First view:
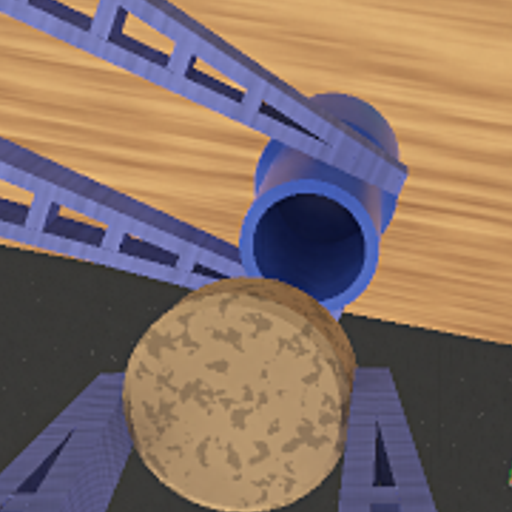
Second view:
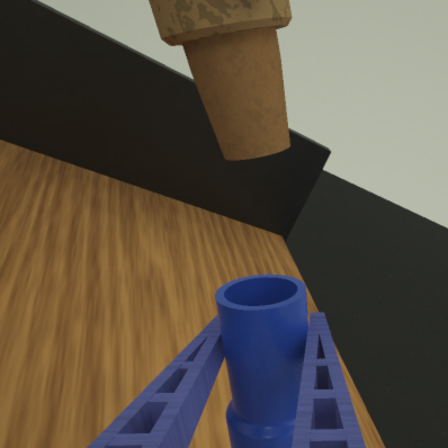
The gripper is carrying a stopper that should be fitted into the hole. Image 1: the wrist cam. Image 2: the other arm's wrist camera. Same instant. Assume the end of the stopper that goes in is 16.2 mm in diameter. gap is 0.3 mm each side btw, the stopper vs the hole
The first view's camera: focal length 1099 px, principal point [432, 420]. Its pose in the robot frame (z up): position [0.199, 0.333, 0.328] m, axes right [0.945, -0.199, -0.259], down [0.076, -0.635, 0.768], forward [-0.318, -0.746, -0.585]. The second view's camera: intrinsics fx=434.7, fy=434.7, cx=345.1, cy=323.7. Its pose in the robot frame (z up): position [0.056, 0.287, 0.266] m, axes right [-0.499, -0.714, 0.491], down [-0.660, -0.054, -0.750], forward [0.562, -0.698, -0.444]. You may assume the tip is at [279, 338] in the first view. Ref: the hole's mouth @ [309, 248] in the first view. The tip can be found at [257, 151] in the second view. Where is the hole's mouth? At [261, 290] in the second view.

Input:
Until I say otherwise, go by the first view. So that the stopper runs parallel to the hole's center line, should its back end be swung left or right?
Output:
Right
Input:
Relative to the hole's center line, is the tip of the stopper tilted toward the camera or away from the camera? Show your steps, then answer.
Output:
Tip at [279, 338]
30 mm back along its center line: [236, 407]
If it were straight, that would be at [245, 451]
The difference has a component of 38.2 px toward the camera
At about 8.84 px/mm, that's 38.2 / 8.84 = 4.3 mm
Its back end leans asin(4.3 / 30) = 8° that way, so its tip points away from the camera
=> Away
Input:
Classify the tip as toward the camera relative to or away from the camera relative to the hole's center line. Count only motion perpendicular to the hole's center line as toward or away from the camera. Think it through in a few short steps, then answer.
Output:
The first view: tip at [279, 338], hole at [309, 248]
The second view: tip at [257, 151], hole at [261, 290]
Let g be the gap along the axis, d the offset away from the first view's camera, and s the offset to the right in the first view
s ≈ -0.5 mm
In the first view it looks 11.7 mm out along the axis: 0.32 g + 0.95 d = 11.7
In the second view it looks 27.5 mm out along the axis: 0.92 g - 0.02 d + 0.38 s = 27.5
Solving: g = 30.1 mm, d = 2.2 mm
=> Away
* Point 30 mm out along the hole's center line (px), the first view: [288, 322]
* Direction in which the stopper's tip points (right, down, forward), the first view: [0.01, -0.30, 0.95]
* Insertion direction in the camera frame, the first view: [-0.01, -0.45, 0.89]
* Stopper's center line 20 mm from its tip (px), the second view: [228, 31]
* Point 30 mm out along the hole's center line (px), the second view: [245, 151]
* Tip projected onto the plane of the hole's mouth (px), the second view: [271, 290]
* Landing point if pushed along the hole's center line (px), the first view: [301, 262]
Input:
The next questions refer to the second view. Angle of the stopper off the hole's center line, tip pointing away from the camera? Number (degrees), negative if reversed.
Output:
4
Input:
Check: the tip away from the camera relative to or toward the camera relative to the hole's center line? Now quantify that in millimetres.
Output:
Toward, 0.6 mm
